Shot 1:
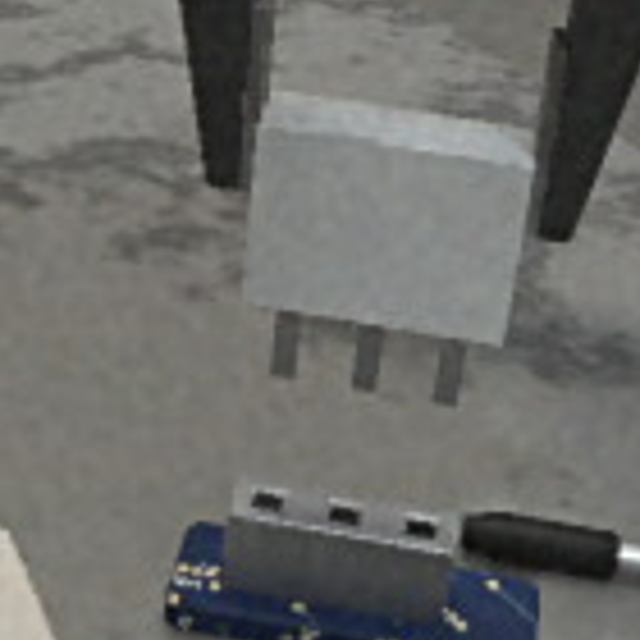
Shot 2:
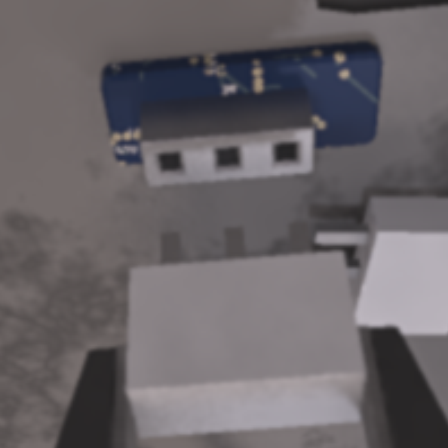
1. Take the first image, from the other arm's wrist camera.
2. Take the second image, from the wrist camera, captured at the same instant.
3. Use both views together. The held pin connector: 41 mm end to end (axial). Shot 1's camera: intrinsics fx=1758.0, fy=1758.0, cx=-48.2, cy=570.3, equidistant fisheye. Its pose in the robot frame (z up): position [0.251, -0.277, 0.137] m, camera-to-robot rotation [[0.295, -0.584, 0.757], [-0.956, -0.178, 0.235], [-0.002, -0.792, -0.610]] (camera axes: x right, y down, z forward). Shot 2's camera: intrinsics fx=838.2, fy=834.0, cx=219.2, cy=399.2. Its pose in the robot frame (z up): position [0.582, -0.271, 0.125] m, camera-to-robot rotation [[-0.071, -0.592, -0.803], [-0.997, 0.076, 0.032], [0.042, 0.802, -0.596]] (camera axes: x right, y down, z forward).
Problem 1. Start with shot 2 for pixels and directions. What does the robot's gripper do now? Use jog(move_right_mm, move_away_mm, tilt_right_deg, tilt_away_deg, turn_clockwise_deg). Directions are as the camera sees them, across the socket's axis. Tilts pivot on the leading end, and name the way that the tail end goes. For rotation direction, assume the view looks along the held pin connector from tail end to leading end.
jog(0.0, 0.0, 0, 0, 0)
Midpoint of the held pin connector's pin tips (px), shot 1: (364, 385)
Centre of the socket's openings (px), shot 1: (345, 511)
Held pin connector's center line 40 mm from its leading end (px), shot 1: (398, 131)
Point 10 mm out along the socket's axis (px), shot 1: (353, 457)
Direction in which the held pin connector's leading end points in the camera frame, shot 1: [0.00, 0.80, 0.61]
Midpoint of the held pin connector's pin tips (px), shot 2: (234, 234)
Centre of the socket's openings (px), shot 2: (228, 159)
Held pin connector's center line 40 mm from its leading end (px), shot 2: (247, 402)
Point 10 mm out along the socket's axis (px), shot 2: (230, 190)
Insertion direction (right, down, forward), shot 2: [-0.04, -0.80, 0.60]
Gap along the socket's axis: 22.7 mm
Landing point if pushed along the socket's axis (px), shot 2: (228, 159)
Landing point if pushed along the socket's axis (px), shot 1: (345, 511)
